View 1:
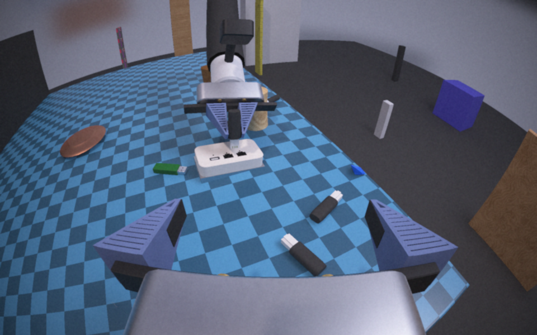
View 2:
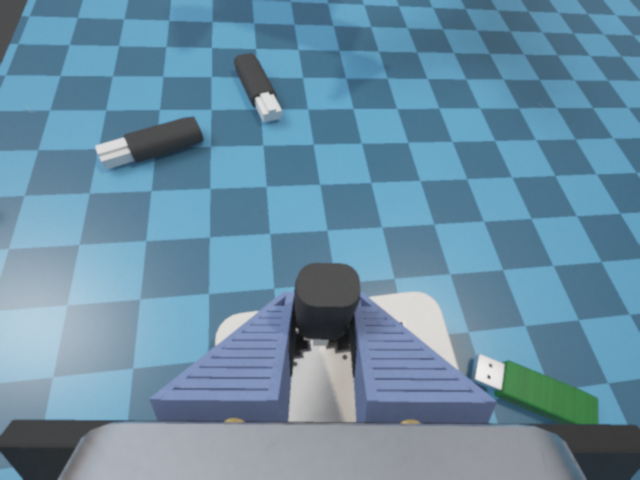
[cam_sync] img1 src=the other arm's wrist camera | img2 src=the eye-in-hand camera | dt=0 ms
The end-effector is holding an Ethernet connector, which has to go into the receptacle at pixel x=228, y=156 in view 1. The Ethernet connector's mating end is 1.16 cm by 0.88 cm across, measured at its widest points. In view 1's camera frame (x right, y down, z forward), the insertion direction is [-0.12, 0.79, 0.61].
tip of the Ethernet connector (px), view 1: (234, 147)
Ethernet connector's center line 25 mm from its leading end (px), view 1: (234, 131)
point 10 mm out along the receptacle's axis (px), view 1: (228, 150)
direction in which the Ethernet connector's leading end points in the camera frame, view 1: [-0.08, 0.81, 0.58]
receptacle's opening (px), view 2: (341, 335)
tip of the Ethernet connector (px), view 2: (319, 331)
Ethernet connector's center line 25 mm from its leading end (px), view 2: (323, 314)
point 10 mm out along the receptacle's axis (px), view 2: (343, 329)
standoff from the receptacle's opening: 13.4 mm
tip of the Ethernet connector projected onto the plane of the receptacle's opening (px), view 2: (319, 339)
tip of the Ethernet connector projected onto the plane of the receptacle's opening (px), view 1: (234, 155)
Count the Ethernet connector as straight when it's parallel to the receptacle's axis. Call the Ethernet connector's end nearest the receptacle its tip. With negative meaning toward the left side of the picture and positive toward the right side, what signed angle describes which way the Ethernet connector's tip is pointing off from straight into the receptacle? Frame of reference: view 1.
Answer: +2°
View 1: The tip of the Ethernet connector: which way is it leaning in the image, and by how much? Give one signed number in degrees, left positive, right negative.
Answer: -2°
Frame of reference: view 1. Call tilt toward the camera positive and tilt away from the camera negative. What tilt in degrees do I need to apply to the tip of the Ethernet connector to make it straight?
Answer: -2°
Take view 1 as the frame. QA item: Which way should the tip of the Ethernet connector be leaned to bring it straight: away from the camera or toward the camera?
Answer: The tip should be leaned 2° away from the camera.
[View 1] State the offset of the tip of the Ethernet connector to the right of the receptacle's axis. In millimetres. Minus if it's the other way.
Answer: +8.4
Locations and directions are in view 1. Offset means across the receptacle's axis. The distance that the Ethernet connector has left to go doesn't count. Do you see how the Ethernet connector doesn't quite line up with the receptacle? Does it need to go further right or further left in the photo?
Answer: It needs to go further left.
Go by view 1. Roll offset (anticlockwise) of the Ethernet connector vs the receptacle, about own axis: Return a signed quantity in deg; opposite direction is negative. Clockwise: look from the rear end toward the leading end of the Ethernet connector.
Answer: -8
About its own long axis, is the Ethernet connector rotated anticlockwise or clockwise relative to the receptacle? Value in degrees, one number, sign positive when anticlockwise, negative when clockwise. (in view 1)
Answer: -8
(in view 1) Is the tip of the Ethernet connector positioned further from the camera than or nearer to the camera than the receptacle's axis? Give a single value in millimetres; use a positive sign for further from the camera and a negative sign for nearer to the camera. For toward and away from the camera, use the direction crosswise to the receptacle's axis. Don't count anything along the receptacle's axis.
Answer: +3.0
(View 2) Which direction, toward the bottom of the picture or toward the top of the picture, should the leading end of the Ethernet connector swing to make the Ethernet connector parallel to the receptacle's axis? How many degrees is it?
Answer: 3 degrees down
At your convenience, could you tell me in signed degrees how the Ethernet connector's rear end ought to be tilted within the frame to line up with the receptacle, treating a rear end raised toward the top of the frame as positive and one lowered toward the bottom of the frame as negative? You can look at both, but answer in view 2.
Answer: +3°
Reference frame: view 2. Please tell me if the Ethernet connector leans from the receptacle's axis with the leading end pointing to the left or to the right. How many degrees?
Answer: 2 degrees left
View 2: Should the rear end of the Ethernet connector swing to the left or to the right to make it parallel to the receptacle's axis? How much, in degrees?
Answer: 2 degrees left
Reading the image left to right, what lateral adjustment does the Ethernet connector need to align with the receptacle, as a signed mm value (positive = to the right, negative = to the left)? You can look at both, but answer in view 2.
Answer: +8.8 mm
